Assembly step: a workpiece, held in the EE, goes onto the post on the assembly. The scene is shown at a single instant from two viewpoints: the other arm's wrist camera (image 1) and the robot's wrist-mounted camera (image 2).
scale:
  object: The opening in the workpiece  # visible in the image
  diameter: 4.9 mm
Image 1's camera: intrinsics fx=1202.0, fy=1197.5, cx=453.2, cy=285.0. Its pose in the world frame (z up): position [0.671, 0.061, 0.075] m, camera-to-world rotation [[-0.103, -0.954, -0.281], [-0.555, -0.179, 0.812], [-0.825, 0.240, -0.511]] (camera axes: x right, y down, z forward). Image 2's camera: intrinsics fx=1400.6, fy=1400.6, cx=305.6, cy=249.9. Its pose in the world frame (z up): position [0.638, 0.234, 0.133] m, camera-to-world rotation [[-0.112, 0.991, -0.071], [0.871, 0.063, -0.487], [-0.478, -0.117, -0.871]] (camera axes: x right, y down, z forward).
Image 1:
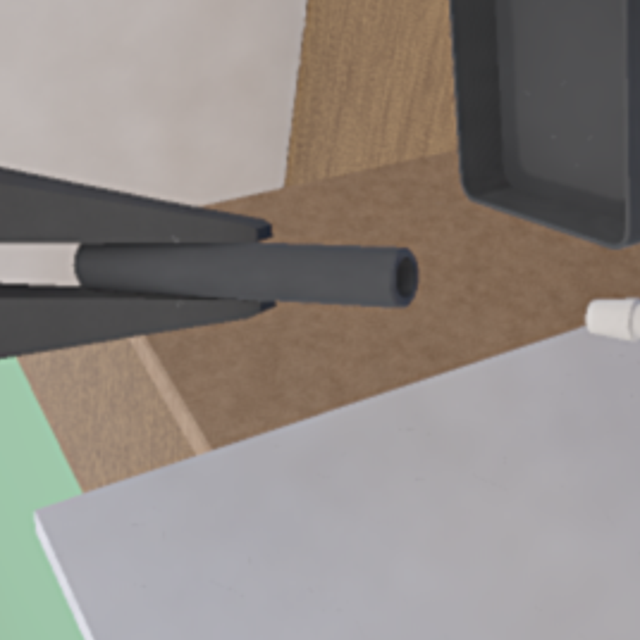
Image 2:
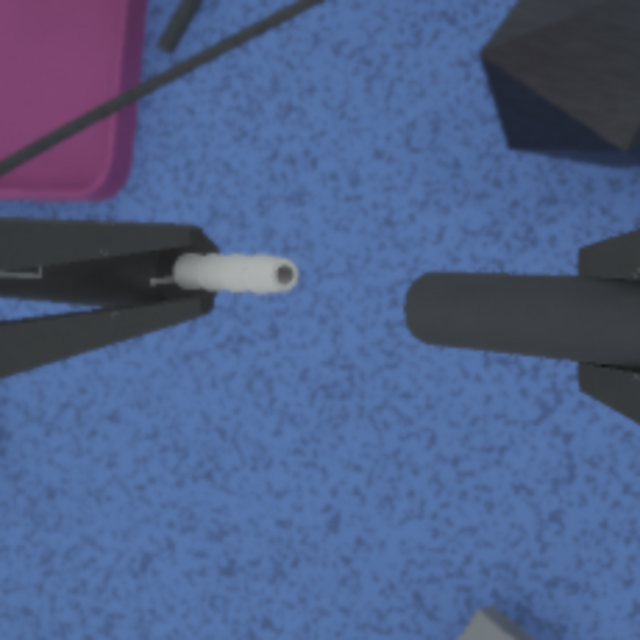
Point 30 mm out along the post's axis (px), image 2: (465, 281)

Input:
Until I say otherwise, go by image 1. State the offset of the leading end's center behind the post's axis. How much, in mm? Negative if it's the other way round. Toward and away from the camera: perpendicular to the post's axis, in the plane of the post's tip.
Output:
0.3
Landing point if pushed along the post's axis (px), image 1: (596, 290)
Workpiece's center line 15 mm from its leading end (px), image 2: (532, 315)
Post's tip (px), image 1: (593, 316)
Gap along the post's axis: 24.2 mm
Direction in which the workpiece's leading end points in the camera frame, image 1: [0.90, 0.04, -0.44]

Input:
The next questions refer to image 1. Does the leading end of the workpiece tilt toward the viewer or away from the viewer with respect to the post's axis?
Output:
Away

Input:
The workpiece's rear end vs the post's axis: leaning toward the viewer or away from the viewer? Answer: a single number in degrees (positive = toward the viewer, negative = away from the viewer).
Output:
4.8
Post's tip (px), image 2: (284, 274)

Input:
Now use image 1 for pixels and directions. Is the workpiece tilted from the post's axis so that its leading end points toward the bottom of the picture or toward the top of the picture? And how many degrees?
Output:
Up, 1.0 degrees

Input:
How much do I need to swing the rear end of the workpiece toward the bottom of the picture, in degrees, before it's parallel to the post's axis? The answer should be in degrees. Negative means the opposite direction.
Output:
-1.0
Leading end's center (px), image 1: (406, 277)
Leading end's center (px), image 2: (432, 308)
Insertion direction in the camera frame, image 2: [-0.58, -0.01, 0.82]
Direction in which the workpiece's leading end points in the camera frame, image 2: [-0.51, -0.01, 0.86]
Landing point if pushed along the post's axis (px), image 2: (291, 299)
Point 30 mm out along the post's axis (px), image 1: (362, 299)
